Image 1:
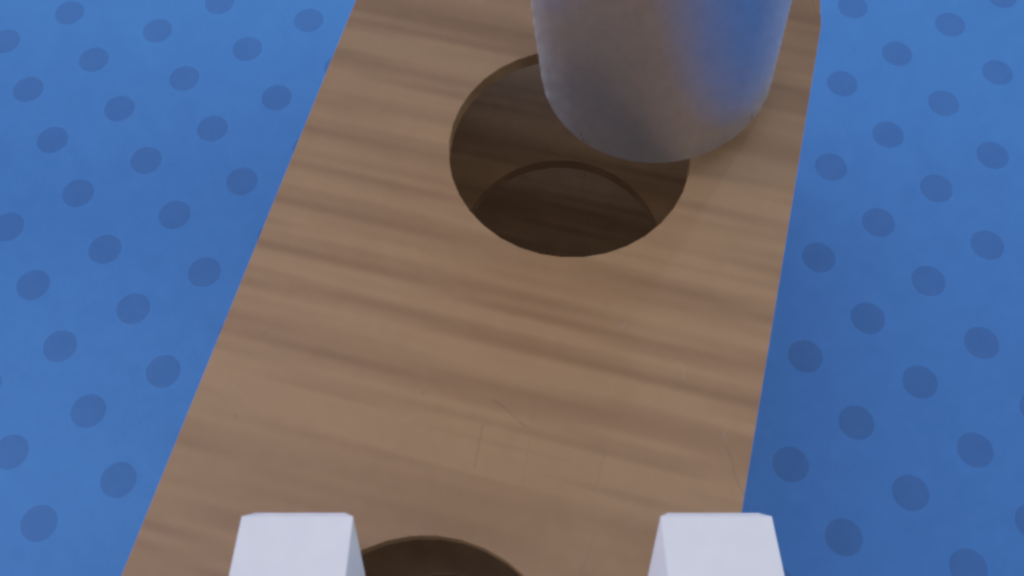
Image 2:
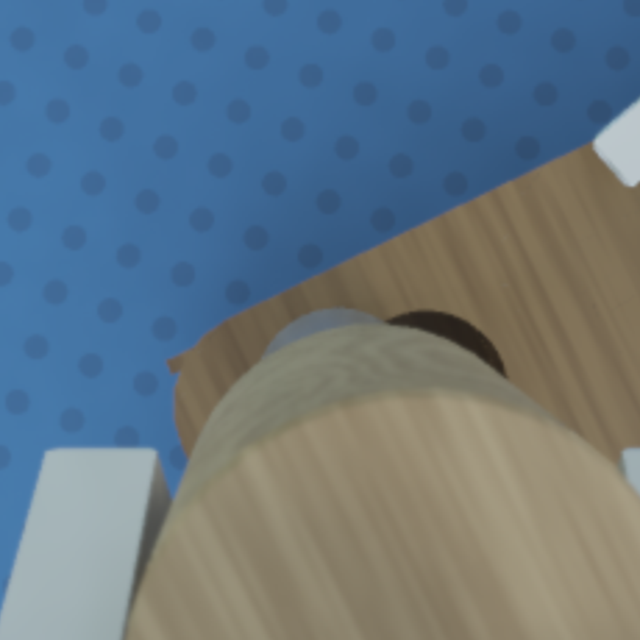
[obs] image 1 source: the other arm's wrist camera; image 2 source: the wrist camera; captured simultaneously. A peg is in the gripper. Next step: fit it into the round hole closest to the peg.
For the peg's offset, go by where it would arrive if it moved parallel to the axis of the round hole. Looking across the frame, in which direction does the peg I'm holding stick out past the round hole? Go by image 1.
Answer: To the right.
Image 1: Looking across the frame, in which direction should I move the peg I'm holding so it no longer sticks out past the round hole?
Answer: To the left.
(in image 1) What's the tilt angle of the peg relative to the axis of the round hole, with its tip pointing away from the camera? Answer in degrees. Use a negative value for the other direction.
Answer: +4
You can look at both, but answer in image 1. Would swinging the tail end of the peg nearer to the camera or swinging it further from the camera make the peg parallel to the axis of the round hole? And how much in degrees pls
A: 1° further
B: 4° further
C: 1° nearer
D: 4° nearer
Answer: B
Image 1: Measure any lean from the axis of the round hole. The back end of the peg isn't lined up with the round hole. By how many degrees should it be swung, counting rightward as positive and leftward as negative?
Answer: +5°
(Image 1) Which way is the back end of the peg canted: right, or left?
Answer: It's canted left.
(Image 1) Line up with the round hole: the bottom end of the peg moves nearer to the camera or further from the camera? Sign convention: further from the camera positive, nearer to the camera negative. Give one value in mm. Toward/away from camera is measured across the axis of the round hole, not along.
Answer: -13.6
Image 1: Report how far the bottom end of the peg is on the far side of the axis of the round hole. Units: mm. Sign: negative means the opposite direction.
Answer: +13.6
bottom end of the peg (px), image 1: (655, 61)
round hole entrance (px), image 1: (569, 148)
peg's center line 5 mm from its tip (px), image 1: (656, 38)
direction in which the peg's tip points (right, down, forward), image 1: [0.11, 0.36, 0.92]
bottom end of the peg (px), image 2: (337, 389)
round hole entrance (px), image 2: (426, 393)
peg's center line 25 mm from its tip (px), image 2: (345, 418)
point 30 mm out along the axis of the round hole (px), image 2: (434, 421)
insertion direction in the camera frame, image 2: [0.00, 0.03, 1.00]
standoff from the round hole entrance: 2.5 mm
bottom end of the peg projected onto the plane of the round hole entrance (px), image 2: (338, 387)
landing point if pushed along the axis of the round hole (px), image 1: (653, 72)
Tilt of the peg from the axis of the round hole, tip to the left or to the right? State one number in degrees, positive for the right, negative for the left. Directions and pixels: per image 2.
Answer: -6
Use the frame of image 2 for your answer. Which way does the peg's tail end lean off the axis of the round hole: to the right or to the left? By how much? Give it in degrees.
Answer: 6° right
